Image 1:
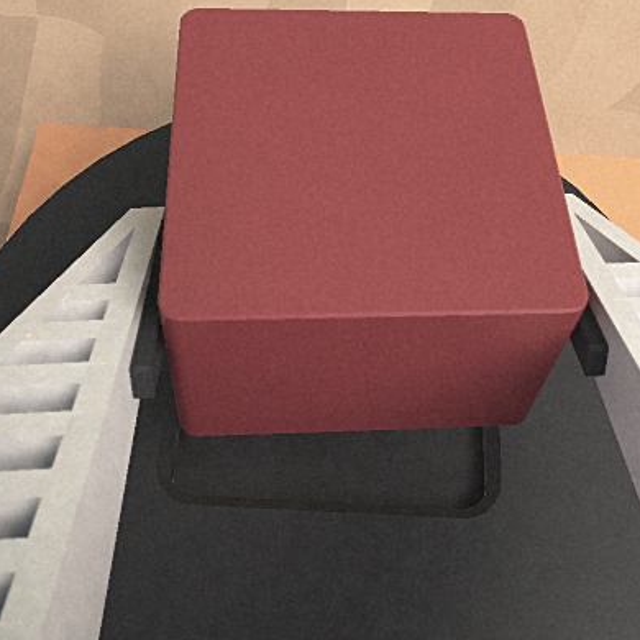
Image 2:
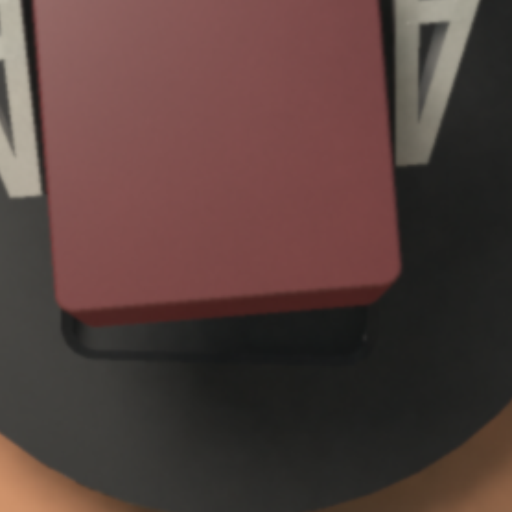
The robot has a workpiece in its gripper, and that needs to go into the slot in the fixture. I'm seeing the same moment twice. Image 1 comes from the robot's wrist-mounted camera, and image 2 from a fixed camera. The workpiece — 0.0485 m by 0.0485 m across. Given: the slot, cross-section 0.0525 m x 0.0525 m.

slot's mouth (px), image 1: x=337, y=345
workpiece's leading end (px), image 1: x=348, y=277
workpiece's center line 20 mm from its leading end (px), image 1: x=358, y=202
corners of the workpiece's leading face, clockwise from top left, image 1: x=194, y=152, x=482, y=152, x=530, y=425, x=178, y=437
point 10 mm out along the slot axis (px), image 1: x=338, y=322
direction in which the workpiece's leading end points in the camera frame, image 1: [-0.09, 0.62, 0.78]
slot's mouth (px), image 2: x=221, y=205
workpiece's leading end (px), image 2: x=218, y=166
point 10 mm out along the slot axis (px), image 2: x=223, y=192
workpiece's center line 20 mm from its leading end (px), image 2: x=215, y=143
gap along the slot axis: 27.4 mm
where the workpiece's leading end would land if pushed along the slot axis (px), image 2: x=215, y=203
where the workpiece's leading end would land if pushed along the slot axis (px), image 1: x=344, y=347
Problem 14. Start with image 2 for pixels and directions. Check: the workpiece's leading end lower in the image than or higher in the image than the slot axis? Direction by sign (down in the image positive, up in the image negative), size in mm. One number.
-0.4
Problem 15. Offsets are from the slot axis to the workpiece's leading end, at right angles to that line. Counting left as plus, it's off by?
1.2 mm
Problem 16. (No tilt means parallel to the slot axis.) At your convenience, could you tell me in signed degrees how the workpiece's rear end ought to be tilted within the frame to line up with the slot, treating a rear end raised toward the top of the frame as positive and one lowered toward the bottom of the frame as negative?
+4°
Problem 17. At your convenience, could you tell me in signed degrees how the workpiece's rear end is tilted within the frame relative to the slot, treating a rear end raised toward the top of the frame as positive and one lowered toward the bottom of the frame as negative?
-4°
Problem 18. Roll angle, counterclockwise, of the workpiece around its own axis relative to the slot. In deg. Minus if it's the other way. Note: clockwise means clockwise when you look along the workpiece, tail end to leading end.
6
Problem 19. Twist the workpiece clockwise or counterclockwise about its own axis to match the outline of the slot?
clockwise
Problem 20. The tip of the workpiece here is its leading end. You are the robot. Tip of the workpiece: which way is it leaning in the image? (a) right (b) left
a
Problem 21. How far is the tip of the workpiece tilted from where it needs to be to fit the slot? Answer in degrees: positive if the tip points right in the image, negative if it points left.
+2°
